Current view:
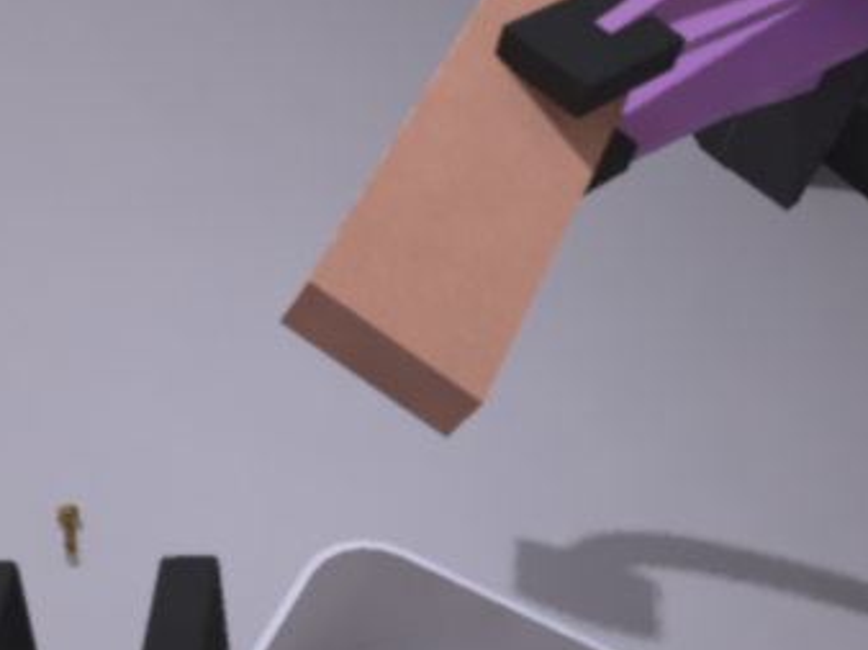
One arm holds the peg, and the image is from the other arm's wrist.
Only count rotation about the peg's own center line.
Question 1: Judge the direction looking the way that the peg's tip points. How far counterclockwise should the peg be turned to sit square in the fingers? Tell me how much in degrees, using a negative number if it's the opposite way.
-16.4
